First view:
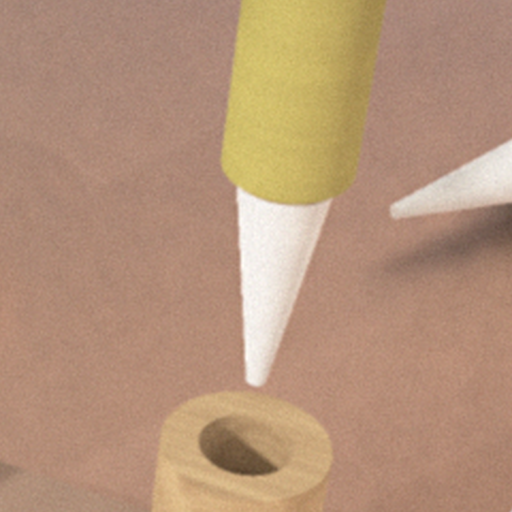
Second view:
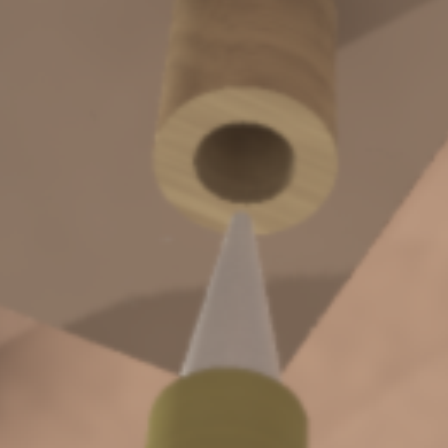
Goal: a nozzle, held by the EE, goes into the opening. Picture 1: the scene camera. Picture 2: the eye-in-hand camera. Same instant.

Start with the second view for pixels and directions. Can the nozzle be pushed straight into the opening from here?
Yes. It's lined up and straight, so push it straight in.
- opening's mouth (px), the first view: (246, 445)
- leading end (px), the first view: (256, 379)
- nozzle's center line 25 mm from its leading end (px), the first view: (281, 212)
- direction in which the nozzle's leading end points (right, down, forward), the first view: [-0.01, 0.76, 0.65]
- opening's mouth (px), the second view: (245, 163)
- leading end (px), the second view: (241, 220)
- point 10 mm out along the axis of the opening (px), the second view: (241, 217)
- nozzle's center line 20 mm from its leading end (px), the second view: (233, 343)
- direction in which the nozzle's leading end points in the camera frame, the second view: [0.04, -0.52, 0.85]
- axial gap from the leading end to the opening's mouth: 10.5 mm
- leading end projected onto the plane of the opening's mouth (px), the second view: (245, 163)
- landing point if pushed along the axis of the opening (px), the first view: (246, 444)
